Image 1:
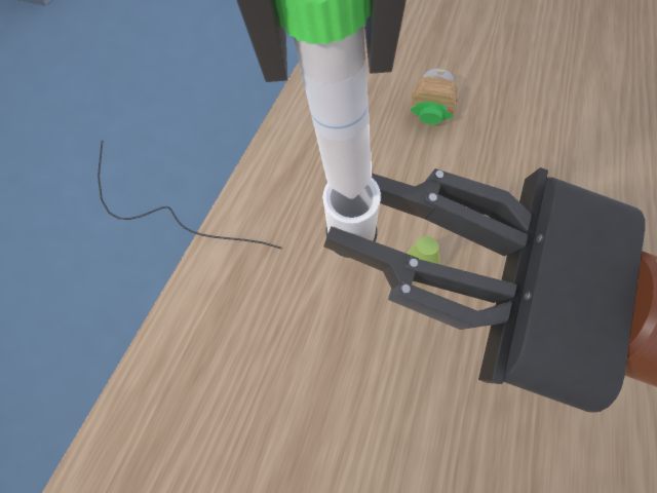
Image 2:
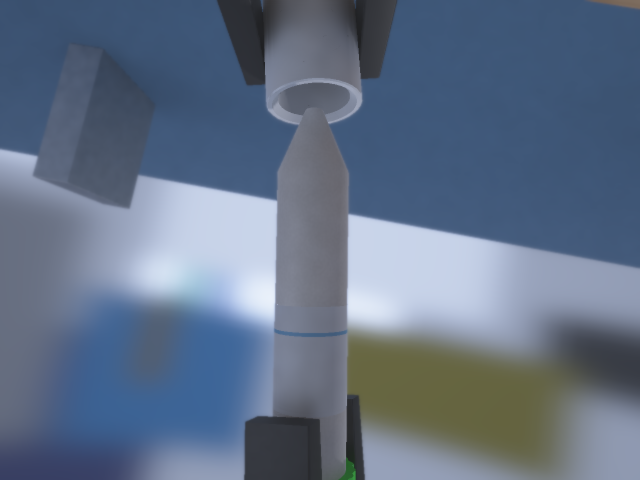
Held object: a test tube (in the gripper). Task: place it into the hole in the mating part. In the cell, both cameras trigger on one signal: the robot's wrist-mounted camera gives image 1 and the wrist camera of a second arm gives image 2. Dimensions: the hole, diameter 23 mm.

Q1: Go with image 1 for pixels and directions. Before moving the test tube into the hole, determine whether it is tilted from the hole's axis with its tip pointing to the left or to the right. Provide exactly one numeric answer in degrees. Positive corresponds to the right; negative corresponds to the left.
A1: 4
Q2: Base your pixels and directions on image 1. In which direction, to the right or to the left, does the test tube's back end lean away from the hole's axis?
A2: Left
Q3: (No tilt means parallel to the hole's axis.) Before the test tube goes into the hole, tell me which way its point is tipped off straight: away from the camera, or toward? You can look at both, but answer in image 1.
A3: Toward
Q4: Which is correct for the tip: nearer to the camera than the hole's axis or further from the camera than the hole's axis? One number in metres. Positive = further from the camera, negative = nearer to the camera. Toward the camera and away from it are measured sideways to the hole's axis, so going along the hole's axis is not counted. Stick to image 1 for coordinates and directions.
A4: 0.0002
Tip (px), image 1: [351, 194]
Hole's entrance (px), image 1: [351, 195]
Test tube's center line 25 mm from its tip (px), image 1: [347, 167]
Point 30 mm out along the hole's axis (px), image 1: [351, 169]
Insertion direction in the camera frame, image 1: [0.05, 0.30, 0.95]
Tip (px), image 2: [314, 110]
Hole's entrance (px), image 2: [314, 105]
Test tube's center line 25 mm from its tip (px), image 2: [313, 188]
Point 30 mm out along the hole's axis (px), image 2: [319, 196]
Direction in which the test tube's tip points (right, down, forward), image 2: [0.01, -1.00, 0.07]
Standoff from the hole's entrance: 0.0019 m
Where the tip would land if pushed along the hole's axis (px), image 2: [313, 105]
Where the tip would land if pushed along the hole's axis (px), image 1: [351, 195]
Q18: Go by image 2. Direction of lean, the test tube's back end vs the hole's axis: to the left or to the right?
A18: Left
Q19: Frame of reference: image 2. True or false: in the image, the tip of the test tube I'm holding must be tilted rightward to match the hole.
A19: False
